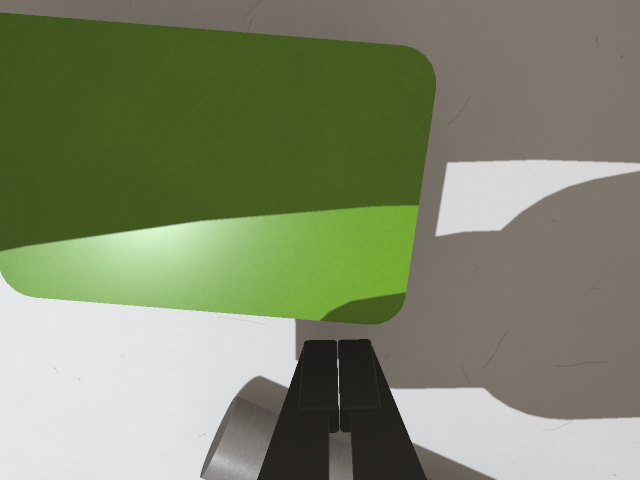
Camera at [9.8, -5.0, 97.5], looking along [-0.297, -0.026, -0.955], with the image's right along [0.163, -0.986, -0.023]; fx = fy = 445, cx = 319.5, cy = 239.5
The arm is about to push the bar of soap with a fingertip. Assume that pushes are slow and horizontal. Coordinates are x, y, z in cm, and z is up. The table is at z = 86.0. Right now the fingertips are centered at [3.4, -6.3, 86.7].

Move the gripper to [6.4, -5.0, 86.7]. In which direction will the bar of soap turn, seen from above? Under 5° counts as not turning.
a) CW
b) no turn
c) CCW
c
